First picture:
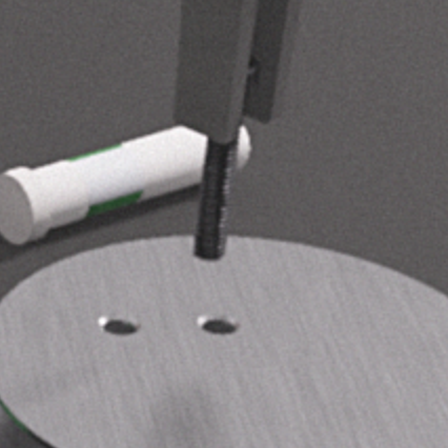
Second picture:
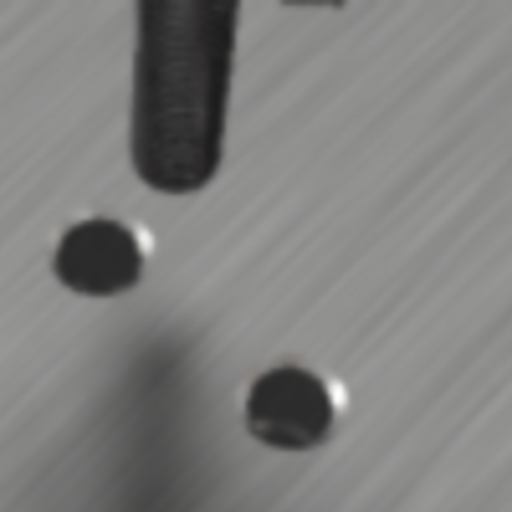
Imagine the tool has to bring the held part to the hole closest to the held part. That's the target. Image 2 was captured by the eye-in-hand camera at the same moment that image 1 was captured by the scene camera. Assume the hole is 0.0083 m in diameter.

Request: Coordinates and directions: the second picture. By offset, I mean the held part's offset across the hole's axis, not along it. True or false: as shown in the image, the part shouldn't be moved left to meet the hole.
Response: False

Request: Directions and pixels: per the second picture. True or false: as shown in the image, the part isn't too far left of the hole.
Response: True

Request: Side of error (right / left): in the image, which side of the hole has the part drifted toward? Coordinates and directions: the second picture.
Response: Right
